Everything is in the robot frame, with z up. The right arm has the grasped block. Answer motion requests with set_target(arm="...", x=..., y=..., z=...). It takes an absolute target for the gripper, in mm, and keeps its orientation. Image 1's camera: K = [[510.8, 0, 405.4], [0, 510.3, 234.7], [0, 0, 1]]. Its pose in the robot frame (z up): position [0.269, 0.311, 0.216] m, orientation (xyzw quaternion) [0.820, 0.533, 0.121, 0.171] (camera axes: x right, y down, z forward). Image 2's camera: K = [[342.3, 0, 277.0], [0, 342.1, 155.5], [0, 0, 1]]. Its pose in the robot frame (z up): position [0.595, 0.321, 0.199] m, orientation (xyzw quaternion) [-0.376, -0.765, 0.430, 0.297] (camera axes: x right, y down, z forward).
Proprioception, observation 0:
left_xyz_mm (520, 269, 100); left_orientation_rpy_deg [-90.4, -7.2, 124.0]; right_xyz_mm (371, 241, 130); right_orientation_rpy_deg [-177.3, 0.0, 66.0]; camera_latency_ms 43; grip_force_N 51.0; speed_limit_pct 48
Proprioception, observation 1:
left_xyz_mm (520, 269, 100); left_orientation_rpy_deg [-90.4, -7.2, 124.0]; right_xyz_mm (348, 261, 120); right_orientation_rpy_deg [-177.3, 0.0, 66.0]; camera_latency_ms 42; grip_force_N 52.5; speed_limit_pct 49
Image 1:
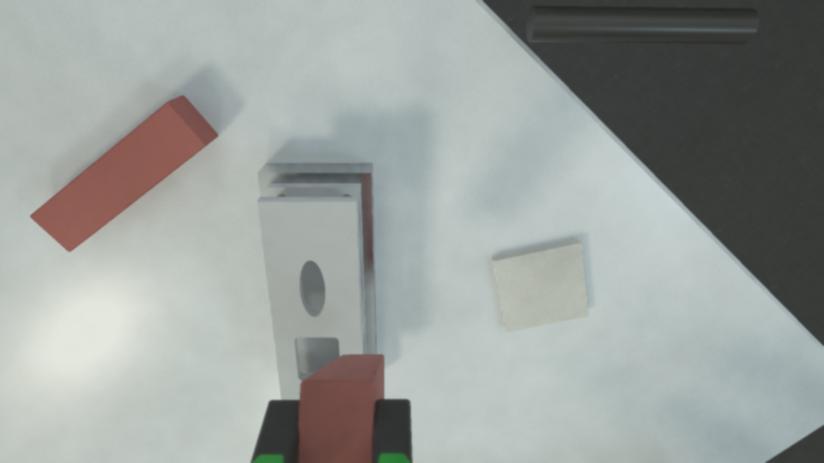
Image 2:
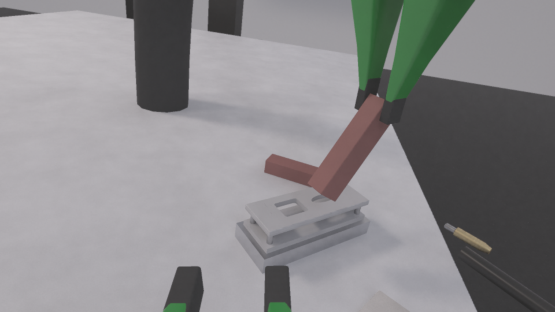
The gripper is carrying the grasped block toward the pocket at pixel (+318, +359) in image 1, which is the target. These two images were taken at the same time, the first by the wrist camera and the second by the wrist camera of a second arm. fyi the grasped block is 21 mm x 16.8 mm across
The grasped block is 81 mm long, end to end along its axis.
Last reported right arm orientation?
[-177.3, 0.0, 66.0]

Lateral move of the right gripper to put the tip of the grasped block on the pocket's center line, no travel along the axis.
set_target(arm="right", x=347, y=238, z=120)
